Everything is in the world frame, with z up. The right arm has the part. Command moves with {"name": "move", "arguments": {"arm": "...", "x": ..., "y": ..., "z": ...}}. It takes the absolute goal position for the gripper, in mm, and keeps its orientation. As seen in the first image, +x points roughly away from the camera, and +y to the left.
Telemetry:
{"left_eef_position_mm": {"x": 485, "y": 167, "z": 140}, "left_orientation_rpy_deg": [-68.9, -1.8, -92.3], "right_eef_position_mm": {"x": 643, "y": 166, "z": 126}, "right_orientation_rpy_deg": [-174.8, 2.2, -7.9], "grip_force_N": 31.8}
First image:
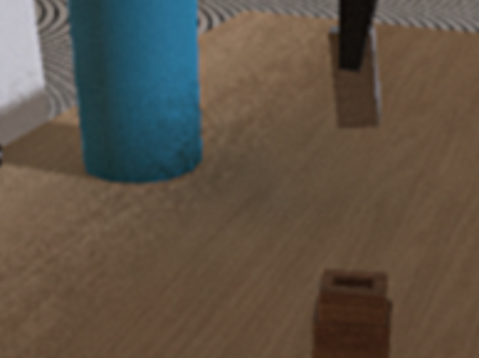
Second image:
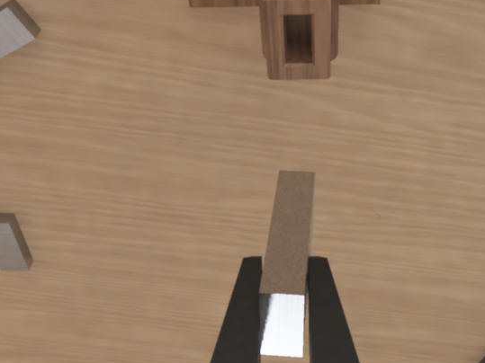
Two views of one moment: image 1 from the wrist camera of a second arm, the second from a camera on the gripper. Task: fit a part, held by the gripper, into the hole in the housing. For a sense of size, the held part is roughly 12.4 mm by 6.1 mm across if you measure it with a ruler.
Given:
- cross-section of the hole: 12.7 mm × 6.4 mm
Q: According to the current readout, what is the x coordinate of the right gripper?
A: 643
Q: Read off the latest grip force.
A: 31.8 N
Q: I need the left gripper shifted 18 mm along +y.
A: {"name": "move", "arguments": {"arm": "left", "x": 485, "y": 185, "z": 140}}
